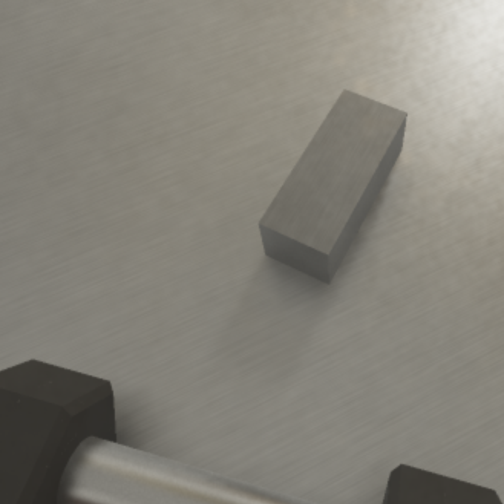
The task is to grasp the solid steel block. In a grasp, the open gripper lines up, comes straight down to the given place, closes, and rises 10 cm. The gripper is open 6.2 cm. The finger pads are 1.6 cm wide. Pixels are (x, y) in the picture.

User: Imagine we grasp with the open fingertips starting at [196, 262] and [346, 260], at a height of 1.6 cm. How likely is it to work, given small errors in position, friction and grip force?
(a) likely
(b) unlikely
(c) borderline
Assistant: b
